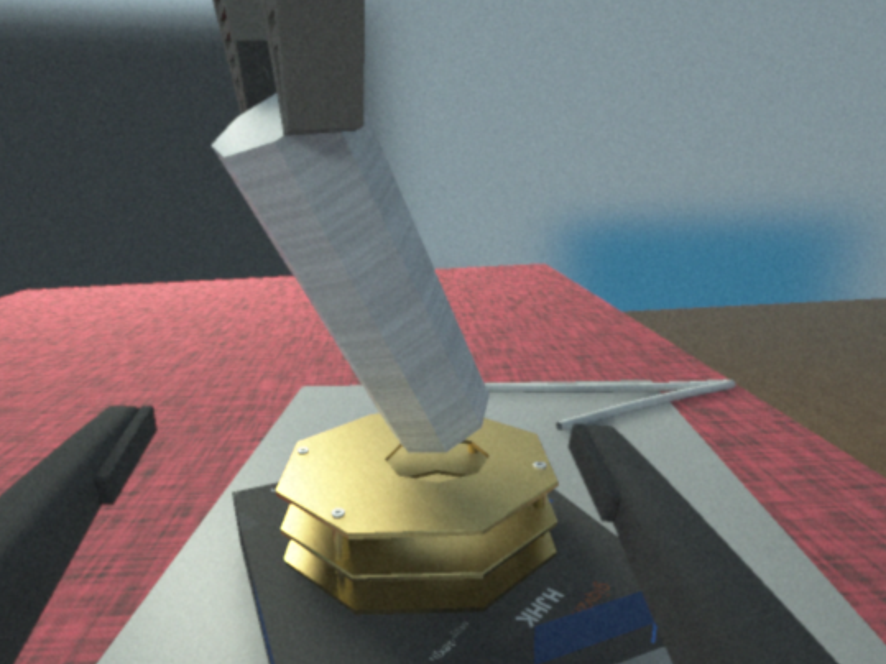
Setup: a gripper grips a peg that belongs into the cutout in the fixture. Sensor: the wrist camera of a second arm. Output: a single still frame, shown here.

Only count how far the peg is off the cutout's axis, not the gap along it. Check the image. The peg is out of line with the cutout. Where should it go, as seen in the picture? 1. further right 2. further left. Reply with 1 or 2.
2

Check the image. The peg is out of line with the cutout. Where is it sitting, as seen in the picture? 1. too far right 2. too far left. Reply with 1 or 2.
1

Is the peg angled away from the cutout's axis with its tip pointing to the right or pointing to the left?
Right

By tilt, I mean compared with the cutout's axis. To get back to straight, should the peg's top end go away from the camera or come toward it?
Away

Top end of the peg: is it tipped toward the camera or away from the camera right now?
toward

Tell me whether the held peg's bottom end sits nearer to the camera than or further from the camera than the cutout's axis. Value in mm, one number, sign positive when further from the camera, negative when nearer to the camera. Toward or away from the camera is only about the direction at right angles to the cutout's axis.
0.6
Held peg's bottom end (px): (439, 413)
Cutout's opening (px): (436, 457)
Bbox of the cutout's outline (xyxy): [386, 436, 488, 481]
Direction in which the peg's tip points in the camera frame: [0.38, 0.67, 0.64]
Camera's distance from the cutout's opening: 24.1 cm
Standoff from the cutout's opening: 18.2 mm
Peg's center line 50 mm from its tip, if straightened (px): (434, 281)
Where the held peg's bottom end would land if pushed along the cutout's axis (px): (440, 456)
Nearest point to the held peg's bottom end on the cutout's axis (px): (435, 413)
